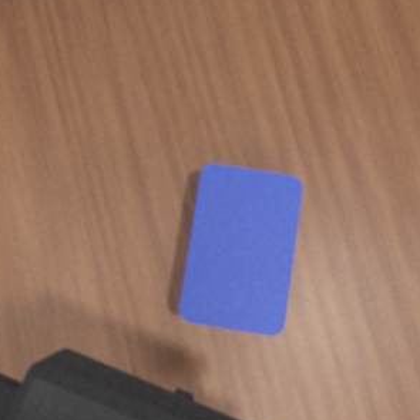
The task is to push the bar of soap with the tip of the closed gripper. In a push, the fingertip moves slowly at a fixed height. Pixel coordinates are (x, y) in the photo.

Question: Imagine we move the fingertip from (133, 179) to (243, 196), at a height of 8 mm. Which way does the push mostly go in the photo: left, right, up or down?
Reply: right

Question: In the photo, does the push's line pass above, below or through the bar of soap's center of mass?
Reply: Above it

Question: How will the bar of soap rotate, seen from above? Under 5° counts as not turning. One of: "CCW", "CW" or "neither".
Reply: CW
